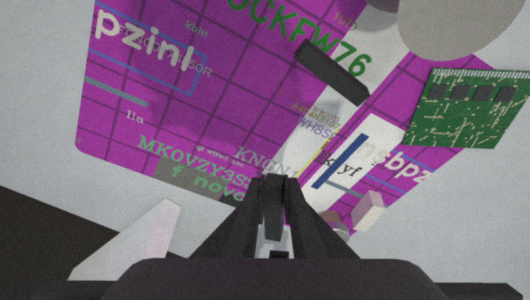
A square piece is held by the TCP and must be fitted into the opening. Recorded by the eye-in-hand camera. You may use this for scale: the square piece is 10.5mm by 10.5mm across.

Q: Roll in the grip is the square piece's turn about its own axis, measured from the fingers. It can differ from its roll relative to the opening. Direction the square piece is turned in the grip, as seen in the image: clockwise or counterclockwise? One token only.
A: clockwise

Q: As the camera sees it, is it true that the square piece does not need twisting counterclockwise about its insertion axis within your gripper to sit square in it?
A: No

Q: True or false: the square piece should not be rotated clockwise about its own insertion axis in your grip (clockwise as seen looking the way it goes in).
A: True

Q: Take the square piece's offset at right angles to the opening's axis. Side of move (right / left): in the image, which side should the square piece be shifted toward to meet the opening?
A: Right

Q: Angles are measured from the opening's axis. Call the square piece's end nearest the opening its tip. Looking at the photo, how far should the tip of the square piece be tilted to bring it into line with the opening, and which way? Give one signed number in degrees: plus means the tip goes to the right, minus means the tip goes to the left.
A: 1.6°

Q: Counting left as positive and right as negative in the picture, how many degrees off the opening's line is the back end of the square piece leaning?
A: -1.6°

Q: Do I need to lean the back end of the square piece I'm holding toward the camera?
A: No.
